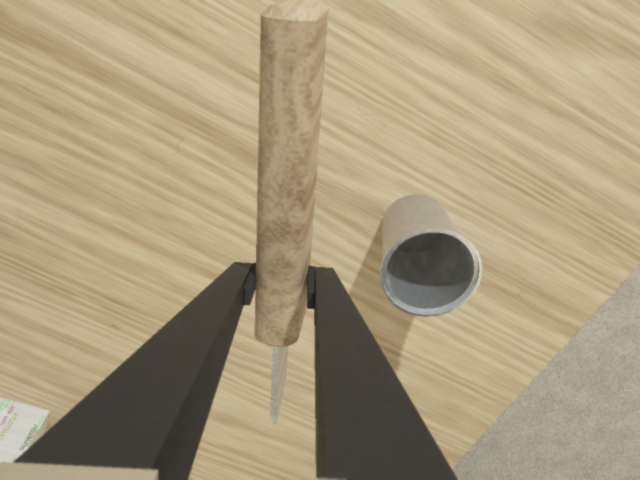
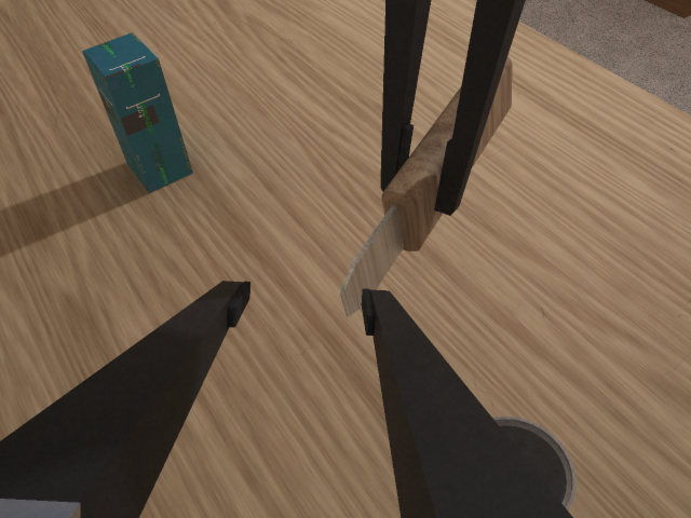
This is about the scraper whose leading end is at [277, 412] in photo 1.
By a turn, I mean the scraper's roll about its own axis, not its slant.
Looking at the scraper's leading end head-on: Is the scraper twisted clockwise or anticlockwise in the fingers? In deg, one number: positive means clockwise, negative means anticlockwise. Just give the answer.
-7

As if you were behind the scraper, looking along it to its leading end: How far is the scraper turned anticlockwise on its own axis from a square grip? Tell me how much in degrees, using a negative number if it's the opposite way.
-7

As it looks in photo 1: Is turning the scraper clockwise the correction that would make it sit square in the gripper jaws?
No

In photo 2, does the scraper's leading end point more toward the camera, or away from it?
Toward
